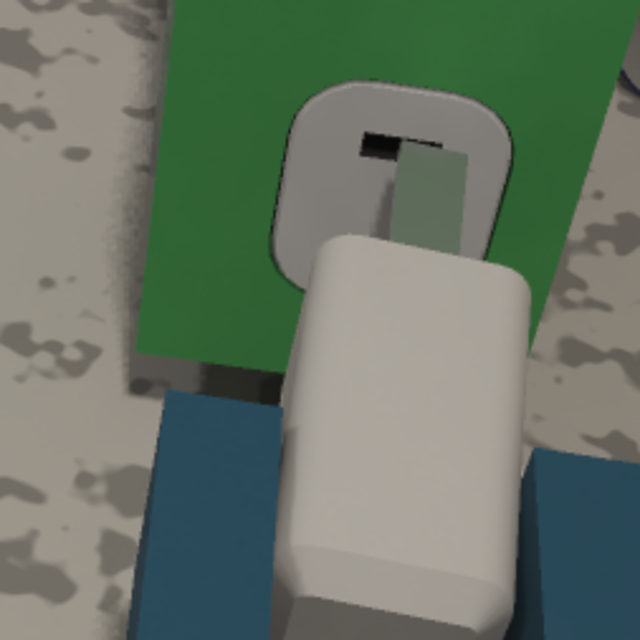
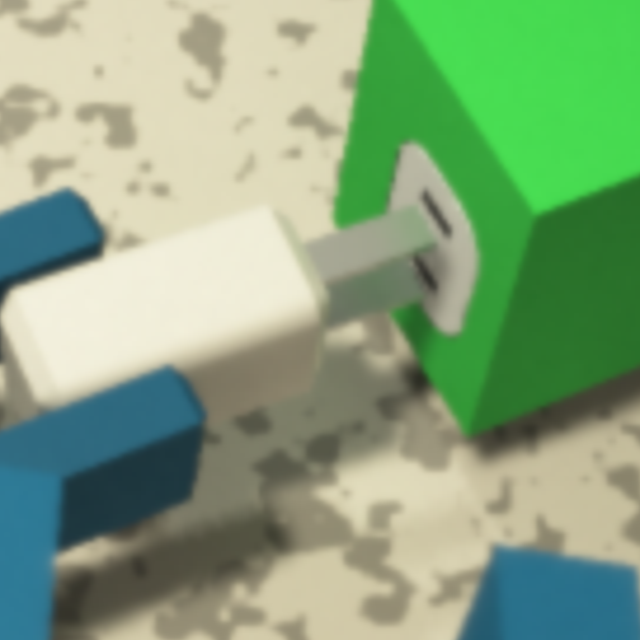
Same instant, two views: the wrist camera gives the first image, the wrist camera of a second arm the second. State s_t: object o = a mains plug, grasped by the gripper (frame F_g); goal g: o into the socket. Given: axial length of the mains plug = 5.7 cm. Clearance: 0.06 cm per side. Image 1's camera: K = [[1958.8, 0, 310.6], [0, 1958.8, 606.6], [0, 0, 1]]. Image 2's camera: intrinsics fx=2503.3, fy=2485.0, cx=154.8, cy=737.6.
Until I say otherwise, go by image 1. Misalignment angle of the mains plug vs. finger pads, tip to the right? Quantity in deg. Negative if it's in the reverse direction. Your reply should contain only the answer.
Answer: 4

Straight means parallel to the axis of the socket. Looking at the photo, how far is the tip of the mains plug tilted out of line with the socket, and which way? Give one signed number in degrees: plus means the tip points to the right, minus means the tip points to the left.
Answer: 4°

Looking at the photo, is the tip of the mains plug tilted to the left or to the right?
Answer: To the right.

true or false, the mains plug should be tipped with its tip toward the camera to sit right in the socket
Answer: false

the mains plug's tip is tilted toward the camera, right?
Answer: yes

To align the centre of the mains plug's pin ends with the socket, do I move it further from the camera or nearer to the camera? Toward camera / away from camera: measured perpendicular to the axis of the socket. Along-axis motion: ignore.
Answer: Further

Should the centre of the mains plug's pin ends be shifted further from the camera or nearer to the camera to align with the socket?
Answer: Further

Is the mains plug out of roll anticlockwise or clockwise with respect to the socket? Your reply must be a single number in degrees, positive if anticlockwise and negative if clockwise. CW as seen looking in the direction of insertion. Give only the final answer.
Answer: -2

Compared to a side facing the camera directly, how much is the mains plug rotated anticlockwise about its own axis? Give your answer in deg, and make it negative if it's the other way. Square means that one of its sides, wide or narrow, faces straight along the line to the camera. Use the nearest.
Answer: -8
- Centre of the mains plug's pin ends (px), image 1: [418, 203]
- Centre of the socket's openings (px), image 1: [388, 203]
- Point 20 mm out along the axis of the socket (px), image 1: [387, 341]
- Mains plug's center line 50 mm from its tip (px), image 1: [372, 610]
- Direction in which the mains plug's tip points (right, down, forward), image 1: [0.11, -0.77, 0.62]
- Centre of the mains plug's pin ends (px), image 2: [422, 251]
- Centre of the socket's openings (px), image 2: [429, 242]
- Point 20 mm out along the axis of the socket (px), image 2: [296, 294]
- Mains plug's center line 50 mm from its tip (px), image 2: [69, 374]
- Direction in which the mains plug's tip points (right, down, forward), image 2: [0.93, -0.35, 0.15]
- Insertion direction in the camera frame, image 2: [0.90, -0.39, 0.21]
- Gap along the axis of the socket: 2.8 mm
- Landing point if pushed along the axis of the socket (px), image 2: [441, 244]
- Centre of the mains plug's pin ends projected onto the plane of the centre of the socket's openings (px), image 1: [418, 185]
